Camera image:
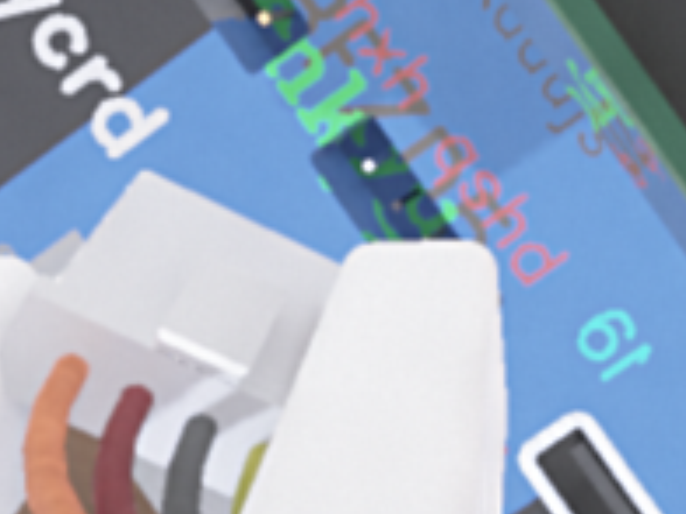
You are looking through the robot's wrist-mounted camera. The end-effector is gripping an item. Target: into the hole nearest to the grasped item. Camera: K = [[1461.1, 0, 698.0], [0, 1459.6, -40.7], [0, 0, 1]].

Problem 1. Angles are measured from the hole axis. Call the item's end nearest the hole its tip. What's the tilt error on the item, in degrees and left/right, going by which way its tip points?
7° left
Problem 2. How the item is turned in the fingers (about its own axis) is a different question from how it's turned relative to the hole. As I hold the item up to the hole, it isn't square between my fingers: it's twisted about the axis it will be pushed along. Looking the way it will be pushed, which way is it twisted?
Clockwise
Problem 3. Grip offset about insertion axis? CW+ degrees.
+32°
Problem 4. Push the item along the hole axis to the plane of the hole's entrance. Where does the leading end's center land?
(337, 211)
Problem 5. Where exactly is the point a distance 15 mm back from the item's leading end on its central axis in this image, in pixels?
(186, 380)
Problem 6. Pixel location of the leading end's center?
(250, 264)
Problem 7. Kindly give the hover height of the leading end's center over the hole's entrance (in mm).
18.6 mm
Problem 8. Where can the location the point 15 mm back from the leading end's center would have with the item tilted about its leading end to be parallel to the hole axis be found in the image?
(153, 323)
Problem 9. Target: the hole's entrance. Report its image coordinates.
(405, 229)
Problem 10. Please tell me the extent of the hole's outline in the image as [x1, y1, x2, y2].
[305, 109, 506, 348]
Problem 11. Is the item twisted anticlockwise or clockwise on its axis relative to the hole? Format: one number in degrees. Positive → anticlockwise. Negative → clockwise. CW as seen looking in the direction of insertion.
23
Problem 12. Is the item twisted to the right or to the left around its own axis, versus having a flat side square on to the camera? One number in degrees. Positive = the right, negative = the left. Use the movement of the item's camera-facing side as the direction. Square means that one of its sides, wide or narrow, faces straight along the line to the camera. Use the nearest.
0
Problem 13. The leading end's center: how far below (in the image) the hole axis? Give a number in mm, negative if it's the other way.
-1.4
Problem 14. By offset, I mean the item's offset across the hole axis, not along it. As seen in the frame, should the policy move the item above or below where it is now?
Below
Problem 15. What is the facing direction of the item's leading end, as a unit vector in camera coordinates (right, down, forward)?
[-0.03, -0.29, 0.96]
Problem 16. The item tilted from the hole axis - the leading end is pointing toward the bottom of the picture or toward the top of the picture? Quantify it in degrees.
up, 15°
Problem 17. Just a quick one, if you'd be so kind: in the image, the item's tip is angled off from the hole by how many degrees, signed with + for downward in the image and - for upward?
-15°
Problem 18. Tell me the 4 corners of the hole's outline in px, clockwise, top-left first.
(305, 156), (369, 109), (506, 302), (441, 348)
